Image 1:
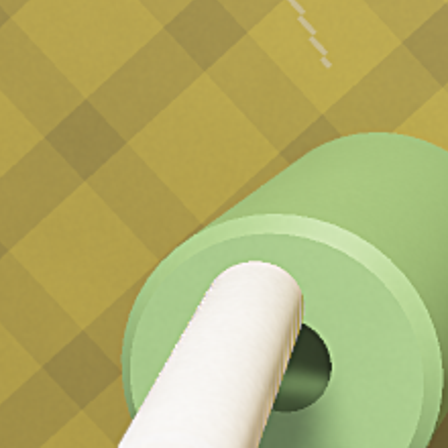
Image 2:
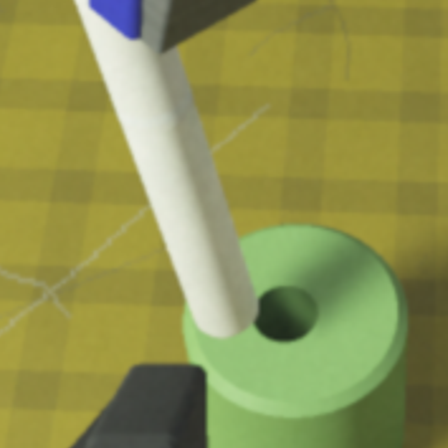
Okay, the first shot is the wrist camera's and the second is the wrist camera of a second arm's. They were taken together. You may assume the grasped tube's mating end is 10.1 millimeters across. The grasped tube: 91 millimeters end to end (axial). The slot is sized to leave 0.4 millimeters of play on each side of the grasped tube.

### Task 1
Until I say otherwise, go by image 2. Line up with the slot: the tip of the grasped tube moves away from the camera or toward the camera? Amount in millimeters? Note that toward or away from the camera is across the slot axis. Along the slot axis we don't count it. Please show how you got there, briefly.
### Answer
Image 2: tip at (227, 314), slot at (284, 313)
Image 1: tip at (255, 306), slot at (283, 365)
Let g be the gap along the axis, d the offset away from image 2's camera, and s the offset to the right in image 2
s ≈ -8.9 mm
In image 2 it looks 0.7 mm out along the axis: 0.51 g + 0.86 d + 0.03 s = 0.7
In image 1 it looks -6.2 mm across the axis (right is positive): 1.0 d + 0.07 s = -6.2
Solving: g = 11.3 mm, d = -5.6 mm
=> Away, 5.6 mm

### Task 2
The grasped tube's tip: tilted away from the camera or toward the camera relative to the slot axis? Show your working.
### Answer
Tip at (227, 314)
50 mm back along its center line: (146, 79)
If it were straight, that would be at (201, 114)
The difference has a component of 45.9 px away from the camera
At about 6.02 px/mm, that's 45.9 / 6.02 = 7.6 mm
Its rear end leans asin(7.6 / 50) = 9° that way, so its tip points toward the camera
=> Toward

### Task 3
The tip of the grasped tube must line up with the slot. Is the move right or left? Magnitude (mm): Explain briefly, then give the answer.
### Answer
Tip at (227, 314), slot at (284, 313)
Gap along the axis ≈ 11.1 mm
Pushed straight in, it lands at (232, 350)
Its miss has a component of 55.8 px left
Scale that way ≈ 6.28 px/mm
Offset = 55.8 / 6.28 = 8.9 mm
=> Right, 8.9 mm

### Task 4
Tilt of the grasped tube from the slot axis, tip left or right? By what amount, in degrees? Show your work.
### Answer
Tip at (227, 314)
50 mm back along its center line: (146, 79)
If it were straight, that would be at (201, 114)
The difference has a component of 51.9 px left
At about 7.72 px/mm, that's 51.9 / 7.72 = 6.7 mm
Its rear end leans asin(6.7 / 50) = 8° that way, so its tip points right
=> Right, 8 degrees
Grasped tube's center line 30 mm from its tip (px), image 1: (204, 416)
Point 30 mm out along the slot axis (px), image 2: (276, 208)
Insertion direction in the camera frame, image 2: [0.00, 0.57, 0.82]
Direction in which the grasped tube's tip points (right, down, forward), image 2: [0.15, 0.67, 0.72]
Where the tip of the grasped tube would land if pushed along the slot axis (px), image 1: (291, 273)

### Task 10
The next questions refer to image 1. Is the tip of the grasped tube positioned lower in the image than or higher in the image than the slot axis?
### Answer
Higher

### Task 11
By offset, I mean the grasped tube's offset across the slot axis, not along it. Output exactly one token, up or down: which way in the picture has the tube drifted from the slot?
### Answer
up
